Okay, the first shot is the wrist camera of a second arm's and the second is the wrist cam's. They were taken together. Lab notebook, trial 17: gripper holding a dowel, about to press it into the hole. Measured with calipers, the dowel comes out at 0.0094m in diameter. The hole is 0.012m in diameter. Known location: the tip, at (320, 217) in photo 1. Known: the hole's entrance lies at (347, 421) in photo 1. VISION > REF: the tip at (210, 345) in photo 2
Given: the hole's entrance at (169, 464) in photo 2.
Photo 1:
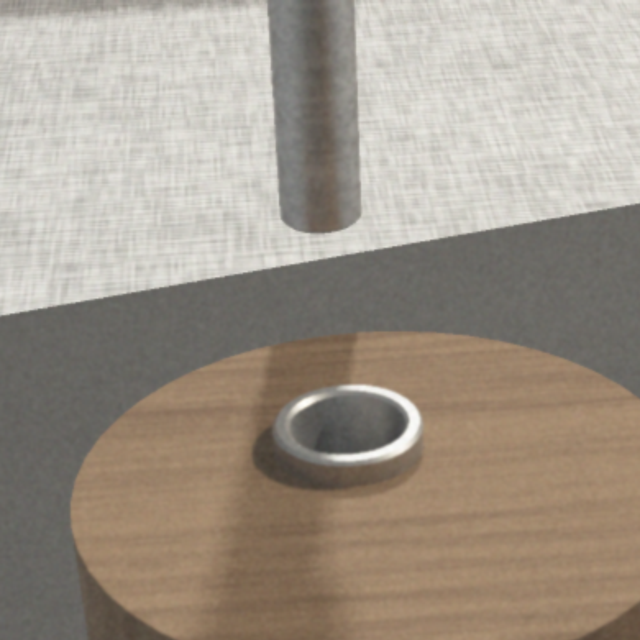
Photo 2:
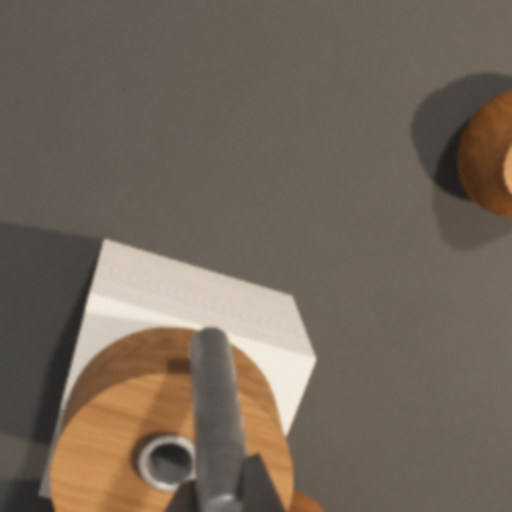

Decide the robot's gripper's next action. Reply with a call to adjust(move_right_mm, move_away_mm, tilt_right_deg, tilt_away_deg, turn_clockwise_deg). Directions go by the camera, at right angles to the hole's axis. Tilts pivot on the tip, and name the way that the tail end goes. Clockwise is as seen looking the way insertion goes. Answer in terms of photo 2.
adjust(-10.7, 33.5, 0, 0, 0)
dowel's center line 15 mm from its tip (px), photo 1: (315, 92)
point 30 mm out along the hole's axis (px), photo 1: (336, 144)
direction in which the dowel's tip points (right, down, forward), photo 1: [0.04, 0.80, 0.60]
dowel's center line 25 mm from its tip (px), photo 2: (214, 388)
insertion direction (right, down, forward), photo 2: [-0.05, -0.49, 0.87]
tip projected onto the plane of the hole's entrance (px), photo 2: (209, 336)
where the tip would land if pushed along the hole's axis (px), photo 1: (323, 266)
